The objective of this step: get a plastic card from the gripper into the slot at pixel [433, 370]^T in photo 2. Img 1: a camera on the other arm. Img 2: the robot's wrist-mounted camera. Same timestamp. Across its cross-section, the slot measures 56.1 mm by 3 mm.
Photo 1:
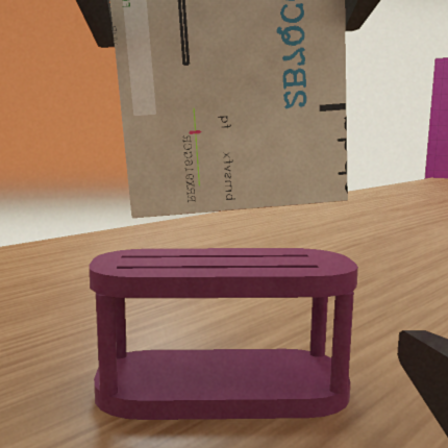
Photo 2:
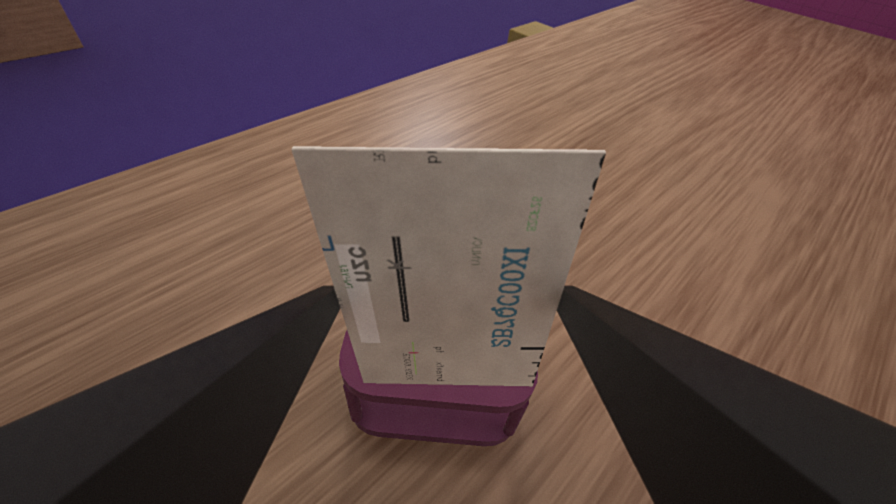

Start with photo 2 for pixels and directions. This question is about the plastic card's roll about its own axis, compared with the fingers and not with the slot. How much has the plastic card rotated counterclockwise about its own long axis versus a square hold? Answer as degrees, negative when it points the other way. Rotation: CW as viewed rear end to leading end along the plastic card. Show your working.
Across its leading end, its midline runs from (368, 382) to (528, 385)
Square in the fingers, that would run from (368, 383) to (527, 383)
So it's rolled about 1° clockwise
Answer: -1

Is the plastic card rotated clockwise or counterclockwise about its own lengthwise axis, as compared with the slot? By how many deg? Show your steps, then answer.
Across its leading end, its midline runs from (368, 382) to (528, 385)
Matched to the slot, that would run from (368, 379) to (528, 388)
So it's rolled about 2° counterclockwise
Answer: 2° counterclockwise

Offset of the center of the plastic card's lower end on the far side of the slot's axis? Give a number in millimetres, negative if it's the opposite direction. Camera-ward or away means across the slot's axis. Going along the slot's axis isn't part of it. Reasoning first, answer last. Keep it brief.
Photo 2: leading end at (447, 383), slot at (433, 370)
Photo 1: leading end at (240, 209), slot at (217, 266)
Let g be the gap along the axis, d the offset away from photo 2's camera, and s the offset to the right in photo 2
s ≈ 5.4 mm
In photo 2 it looks -3.7 mm out along the axis: 0.47 g + 0.88 d - 0.03 s = -3.7
In photo 1 it looks 14.3 mm out along the axis: 0.98 g + 0.22 d = 14.3
Solving: g = 17.6 mm, d = -13.4 mm
Answer: -13.4

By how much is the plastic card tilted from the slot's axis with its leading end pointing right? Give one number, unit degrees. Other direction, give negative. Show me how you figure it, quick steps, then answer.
Leading end at (447, 383)
50 mm back along its center line: (447, 283)
If it were straight, that would be at (463, 285)
The difference has a component of 15.5 px left
At about 4.27 px/mm, that's 15.5 / 4.27 = 3.6 mm
Its rear end leans asin(3.6 / 50) = 4° that way, so its leading end points right
Answer: 4

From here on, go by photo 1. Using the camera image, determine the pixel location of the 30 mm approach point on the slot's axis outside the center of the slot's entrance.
(218, 156)

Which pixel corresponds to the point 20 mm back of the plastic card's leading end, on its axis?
(235, 126)

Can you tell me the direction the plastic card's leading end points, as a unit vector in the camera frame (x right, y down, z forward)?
[0.07, 0.97, 0.24]

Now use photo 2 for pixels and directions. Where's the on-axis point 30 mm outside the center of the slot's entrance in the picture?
(438, 325)

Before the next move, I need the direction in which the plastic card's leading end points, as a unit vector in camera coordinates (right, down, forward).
[0.00, 0.70, 0.72]

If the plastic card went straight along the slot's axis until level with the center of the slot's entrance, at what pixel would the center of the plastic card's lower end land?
(444, 406)

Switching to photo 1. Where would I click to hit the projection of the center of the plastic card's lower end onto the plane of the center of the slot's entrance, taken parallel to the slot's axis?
(239, 278)

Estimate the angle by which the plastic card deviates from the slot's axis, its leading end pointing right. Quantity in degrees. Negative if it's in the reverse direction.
4

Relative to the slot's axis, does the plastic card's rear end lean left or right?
left
